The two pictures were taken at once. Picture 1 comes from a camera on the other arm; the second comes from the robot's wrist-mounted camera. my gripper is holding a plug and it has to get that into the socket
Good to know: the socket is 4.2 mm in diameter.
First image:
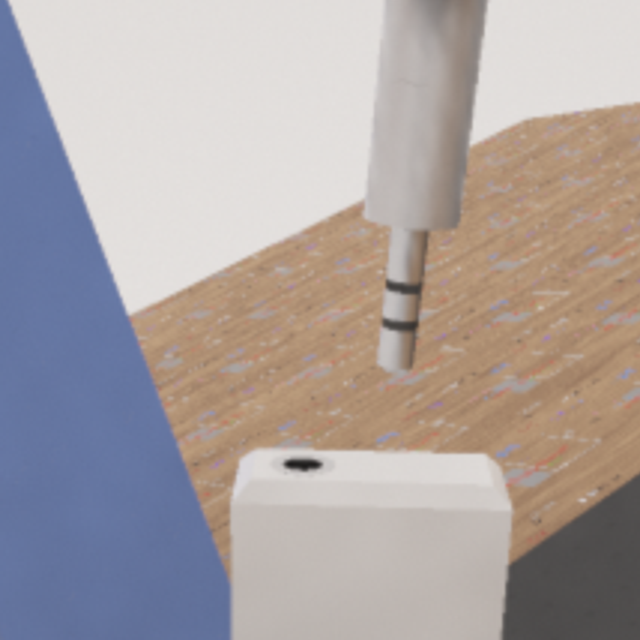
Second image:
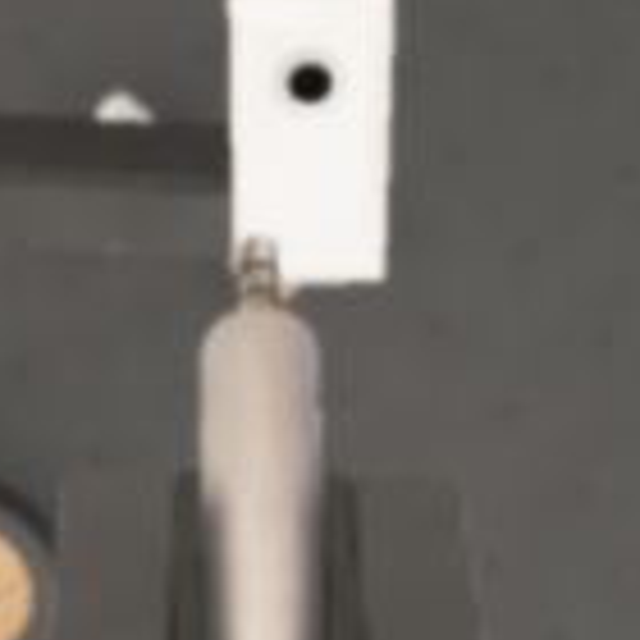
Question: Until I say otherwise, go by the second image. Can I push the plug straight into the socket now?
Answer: No. Swing the plug's back end 3.7 degrees nearer to the camera, pivoting on its tip. Move the plug 4.8 mm to the right and 8.7 mm nearer to the camera. Then slide it straight in.
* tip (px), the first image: [394, 370]
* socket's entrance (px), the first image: [302, 464]
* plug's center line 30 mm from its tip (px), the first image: [433, 28]
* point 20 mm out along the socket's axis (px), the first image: [305, 267]
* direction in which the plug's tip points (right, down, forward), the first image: [-0.08, 0.88, 0.48]
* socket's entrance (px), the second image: [310, 83]
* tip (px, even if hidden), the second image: [259, 246]
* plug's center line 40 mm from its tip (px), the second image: [261, 587]
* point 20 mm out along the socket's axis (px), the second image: [318, 208]
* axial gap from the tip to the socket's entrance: 11.4 mm
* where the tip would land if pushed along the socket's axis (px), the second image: [258, 175]
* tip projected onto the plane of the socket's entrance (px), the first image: [389, 481]
